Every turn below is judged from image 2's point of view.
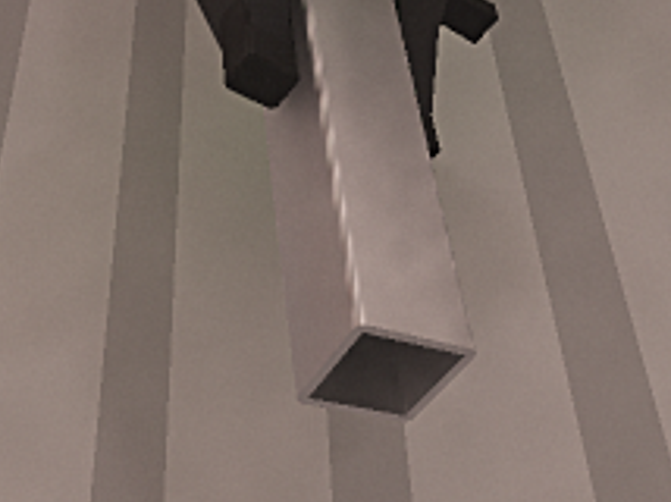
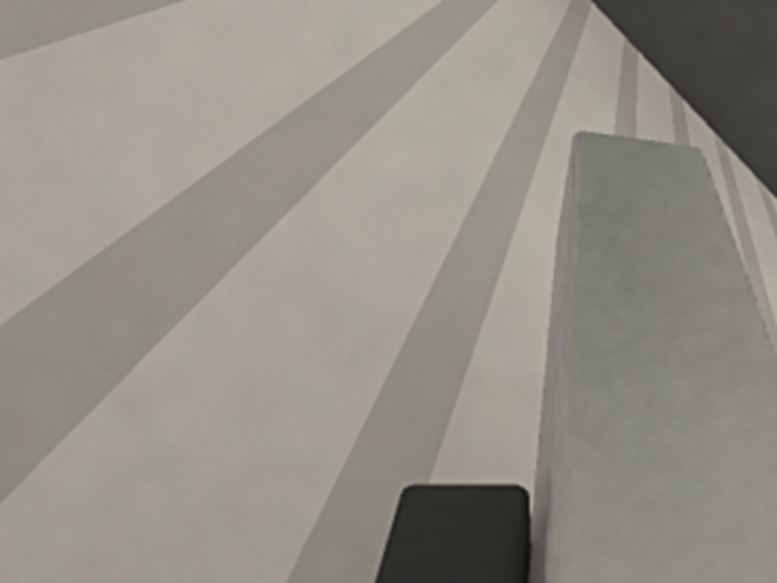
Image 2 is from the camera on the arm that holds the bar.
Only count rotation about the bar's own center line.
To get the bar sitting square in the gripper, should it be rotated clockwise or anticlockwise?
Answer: Anticlockwise
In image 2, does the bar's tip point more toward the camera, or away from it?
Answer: Away
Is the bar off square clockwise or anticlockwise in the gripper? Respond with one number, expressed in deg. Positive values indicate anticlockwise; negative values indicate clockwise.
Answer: -9
